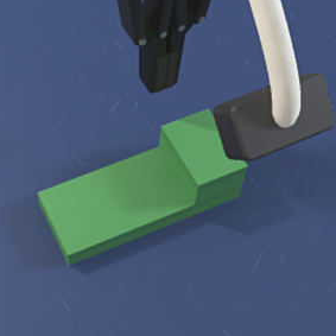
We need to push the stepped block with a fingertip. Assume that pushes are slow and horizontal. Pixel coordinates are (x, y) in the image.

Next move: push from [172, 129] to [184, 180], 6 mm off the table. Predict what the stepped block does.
It slides, and turns clockwise by about 20° (seen from above).

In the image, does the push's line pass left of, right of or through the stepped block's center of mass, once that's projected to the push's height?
Right of it

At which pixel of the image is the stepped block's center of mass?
[158, 182]

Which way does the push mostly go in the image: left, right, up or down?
down
